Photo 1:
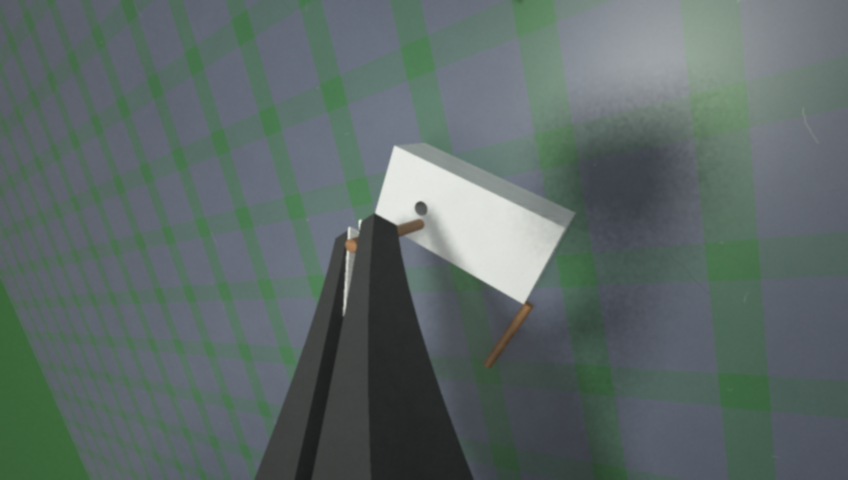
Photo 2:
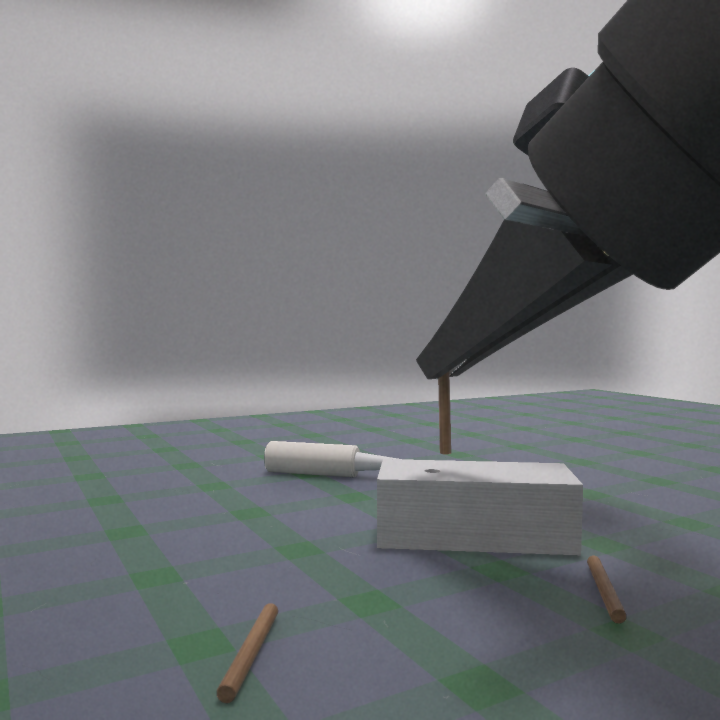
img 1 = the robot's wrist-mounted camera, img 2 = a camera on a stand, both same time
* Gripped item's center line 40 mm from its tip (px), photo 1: [351, 245]
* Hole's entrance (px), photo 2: [432, 470]
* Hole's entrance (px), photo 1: [421, 208]
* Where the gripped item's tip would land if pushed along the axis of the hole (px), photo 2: [445, 473]
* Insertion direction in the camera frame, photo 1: [0.48, -0.26, 0.84]
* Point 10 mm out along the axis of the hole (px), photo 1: [408, 213]
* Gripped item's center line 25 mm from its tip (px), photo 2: [444, 385]
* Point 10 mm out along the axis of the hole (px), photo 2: [432, 444]
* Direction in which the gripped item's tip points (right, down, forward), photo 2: [0.02, 1.00, 0.01]
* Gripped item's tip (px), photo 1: [419, 224]
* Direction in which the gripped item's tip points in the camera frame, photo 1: [0.49, -0.19, 0.85]
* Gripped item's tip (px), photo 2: [445, 453]
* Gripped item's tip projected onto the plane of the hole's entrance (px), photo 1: [428, 220]

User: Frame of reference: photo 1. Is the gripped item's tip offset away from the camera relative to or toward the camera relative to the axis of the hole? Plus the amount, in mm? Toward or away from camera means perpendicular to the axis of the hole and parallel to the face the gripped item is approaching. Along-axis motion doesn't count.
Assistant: Toward, 1.2 mm

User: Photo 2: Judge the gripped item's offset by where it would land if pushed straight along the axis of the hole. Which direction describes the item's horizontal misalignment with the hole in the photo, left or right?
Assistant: Right

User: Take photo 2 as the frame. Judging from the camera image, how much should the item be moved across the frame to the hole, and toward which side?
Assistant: 4.8 mm toward the left
